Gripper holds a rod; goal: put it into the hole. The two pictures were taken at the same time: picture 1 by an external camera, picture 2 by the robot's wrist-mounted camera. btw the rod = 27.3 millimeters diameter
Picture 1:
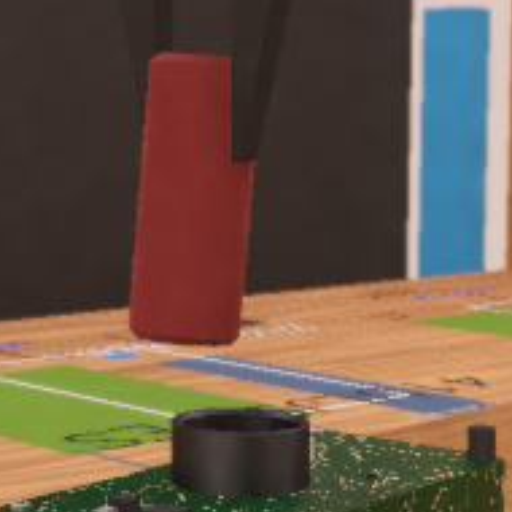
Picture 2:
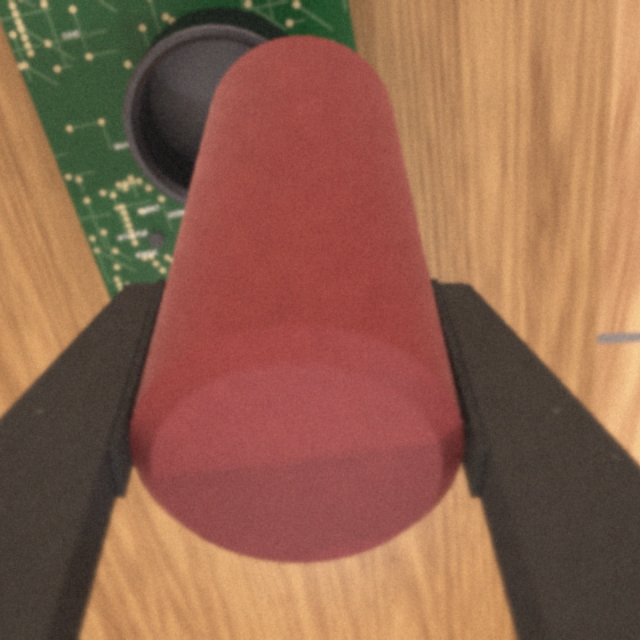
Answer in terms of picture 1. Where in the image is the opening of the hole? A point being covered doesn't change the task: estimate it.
(240, 419)
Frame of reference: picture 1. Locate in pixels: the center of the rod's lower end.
(183, 340)
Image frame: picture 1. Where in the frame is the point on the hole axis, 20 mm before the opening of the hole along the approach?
(242, 337)
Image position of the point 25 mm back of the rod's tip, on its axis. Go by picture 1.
(191, 238)
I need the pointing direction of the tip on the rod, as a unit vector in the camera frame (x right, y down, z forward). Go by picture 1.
[-0.08, 1.00, 0.02]
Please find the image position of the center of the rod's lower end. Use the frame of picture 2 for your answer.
(301, 124)
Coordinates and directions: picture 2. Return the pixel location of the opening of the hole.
(219, 126)
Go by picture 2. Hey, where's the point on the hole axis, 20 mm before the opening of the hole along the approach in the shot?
(208, 169)
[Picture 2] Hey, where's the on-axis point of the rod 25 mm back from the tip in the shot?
(300, 205)
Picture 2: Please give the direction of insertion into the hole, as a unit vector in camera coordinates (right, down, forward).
[0.00, -0.54, 0.84]
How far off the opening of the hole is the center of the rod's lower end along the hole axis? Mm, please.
18.1 mm
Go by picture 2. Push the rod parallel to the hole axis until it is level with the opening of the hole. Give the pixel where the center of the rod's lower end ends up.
(301, 89)
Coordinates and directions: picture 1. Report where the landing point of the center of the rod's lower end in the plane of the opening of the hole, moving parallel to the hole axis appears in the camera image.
(182, 413)
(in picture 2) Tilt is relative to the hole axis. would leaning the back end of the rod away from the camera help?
no
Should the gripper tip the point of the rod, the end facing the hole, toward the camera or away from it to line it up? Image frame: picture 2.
Away from it
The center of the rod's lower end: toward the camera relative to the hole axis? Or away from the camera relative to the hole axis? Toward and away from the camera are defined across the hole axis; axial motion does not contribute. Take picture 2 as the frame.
toward
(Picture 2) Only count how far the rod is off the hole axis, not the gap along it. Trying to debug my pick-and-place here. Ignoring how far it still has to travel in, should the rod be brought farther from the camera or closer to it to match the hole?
Farther
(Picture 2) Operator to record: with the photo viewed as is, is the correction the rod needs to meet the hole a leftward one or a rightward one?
Leftward
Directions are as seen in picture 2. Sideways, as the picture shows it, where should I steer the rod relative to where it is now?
Further left
